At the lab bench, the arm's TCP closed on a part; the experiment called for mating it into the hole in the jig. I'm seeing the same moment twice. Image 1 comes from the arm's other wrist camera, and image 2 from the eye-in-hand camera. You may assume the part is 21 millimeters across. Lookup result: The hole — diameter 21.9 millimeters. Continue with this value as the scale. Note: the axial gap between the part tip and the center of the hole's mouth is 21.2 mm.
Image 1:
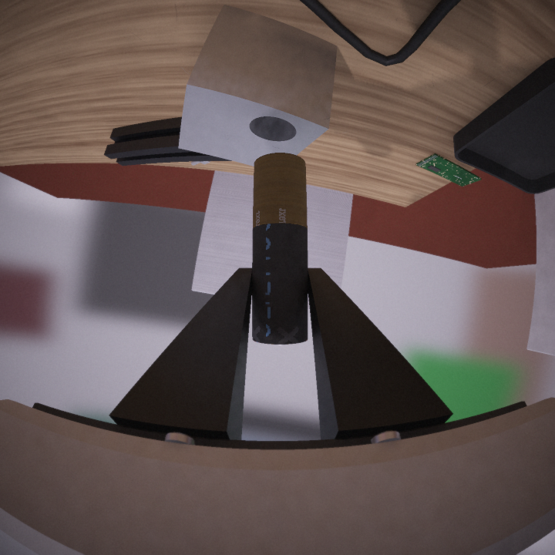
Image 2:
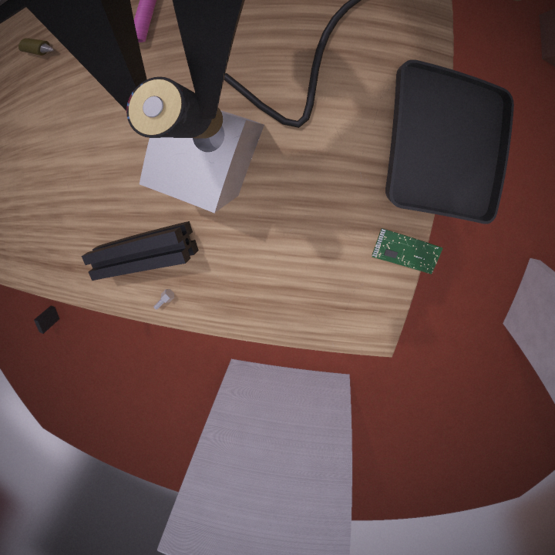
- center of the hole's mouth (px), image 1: (272, 129)
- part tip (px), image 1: (279, 163)
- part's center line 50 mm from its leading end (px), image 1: (280, 287)
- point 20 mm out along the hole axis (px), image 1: (265, 167)
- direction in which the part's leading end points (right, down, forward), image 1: [0.00, -1.00, 0.05]
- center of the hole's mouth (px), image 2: (208, 135)
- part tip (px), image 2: (204, 120)
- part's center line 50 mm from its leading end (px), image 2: (174, 111)
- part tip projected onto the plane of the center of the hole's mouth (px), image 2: (217, 121)
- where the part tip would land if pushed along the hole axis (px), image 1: (287, 121)
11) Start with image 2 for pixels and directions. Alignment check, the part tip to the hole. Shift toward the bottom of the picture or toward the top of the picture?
down
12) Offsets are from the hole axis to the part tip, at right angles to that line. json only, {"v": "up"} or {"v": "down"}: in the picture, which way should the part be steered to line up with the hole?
{"v": "down"}
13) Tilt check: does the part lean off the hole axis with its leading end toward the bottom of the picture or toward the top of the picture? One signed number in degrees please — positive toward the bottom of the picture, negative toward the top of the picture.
2
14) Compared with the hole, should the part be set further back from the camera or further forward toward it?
Further back
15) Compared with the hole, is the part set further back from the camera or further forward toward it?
Further forward
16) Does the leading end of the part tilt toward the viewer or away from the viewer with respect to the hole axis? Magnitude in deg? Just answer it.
away, 9°
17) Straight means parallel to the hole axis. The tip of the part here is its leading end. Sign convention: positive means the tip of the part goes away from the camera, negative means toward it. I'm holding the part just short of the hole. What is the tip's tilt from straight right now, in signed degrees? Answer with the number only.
9
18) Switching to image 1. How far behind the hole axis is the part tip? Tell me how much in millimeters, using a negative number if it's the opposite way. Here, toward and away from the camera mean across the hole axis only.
-9
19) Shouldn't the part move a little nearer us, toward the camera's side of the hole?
No
